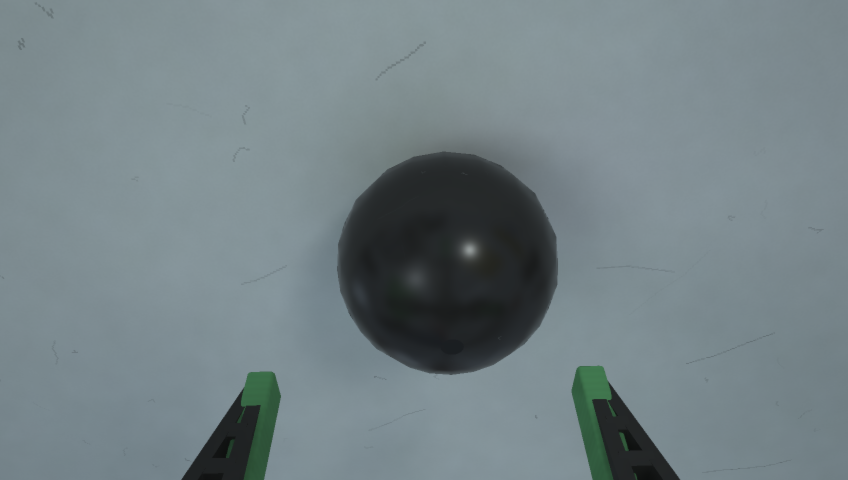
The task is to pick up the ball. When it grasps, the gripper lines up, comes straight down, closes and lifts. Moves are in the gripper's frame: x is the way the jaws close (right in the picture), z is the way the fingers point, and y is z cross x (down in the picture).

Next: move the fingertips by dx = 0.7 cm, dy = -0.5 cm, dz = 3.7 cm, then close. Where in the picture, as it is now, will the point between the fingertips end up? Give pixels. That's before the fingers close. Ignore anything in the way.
(449, 256)

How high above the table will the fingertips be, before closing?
3.7 cm

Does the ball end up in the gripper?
Yes

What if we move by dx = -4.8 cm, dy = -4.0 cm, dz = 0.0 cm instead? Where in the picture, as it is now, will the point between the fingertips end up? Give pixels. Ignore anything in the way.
(170, 253)

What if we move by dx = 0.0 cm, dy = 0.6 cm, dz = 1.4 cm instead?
(425, 349)
